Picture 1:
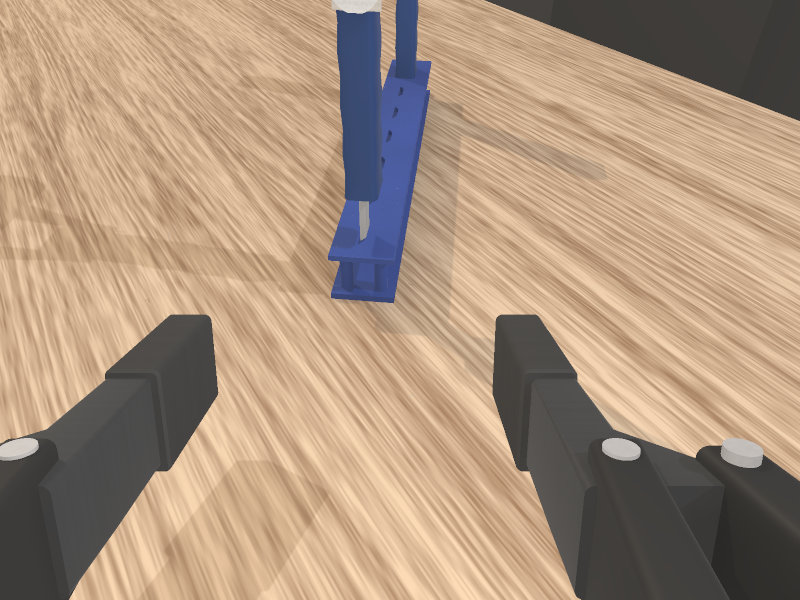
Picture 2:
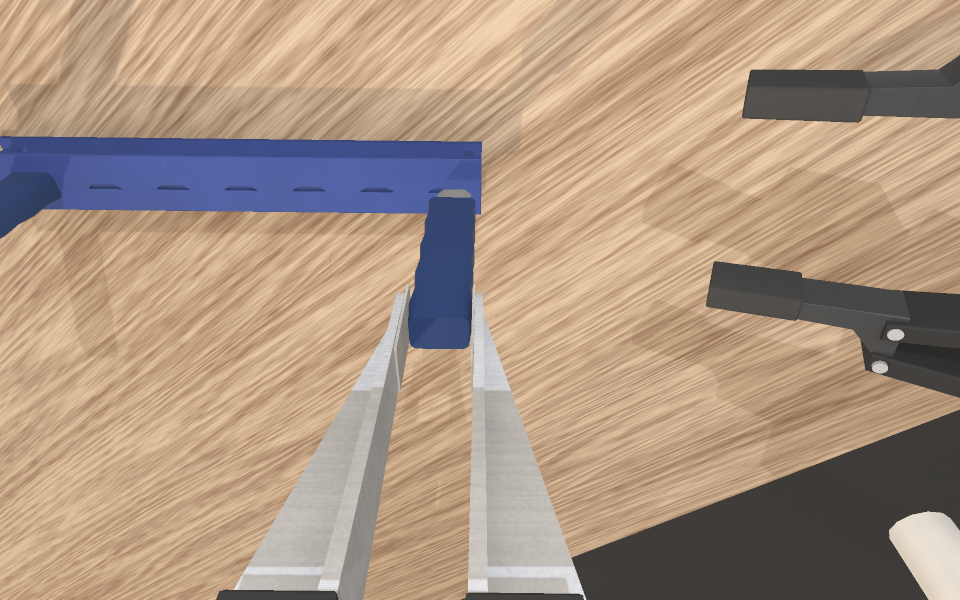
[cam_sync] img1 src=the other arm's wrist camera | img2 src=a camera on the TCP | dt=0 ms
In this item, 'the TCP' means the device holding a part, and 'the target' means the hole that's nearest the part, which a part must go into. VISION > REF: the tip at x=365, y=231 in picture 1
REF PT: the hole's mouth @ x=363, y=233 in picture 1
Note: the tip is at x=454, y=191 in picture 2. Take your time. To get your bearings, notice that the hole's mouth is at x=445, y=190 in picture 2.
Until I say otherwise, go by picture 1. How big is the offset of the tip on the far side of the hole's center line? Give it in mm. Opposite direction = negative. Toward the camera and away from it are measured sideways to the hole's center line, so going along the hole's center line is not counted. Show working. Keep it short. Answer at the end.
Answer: Picture 1: tip at x=365, y=231, hole at x=363, y=233
Picture 2: tip at x=454, y=191, hole at x=445, y=190
Let g be the gap along the axis, d the offset away from picture 1's camera, and s the offset to the right in picture 1
s ≈ 0.8 mm
In picture 1 it looks 1.0 mm out along the axis: 0.83 g + 0.56 d = 1.0
In picture 2 it looks 3.8 mm across the axis (right is positive): -0.95 d - 0.32 s = 3.8
Solving: g = 4.1 mm, d = -4.3 mm
=> -4.3

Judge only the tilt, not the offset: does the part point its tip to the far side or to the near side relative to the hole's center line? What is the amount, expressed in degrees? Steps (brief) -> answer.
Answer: Tip at x=365, y=231
50 mm back along its center line: x=361, y=100
If it were straight, that would be at x=361, y=100
The difference has a component of 0.0 px to the near side
At about 1.25 px/mm, that's 0.0 / 1.25 = 0.0 mm
Its tail end leans asin(0.0 / 50) = 0° that way
=> 0°

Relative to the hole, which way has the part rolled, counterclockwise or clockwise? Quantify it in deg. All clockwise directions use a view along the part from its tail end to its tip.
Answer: 0°

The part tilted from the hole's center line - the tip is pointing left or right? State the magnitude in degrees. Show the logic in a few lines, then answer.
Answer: Tip at x=365, y=231
50 mm back along its center line: x=361, y=100
If it were straight, that would be at x=361, y=100
The difference has a component of 0.0 px left
At about 3.14 px/mm, that's 0.0 / 3.14 = 0.0 mm
Its tail end leans asin(0.0 / 50) = 0° that way
=> 0°
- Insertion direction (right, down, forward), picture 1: [-0.01, 0.76, 0.65]
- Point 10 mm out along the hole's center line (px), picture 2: x=443, y=201
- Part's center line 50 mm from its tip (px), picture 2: x=447, y=254
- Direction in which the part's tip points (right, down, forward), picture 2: [0.01, -0.59, 0.81]
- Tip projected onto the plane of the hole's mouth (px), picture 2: x=454, y=187
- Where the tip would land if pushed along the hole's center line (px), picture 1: x=365, y=240
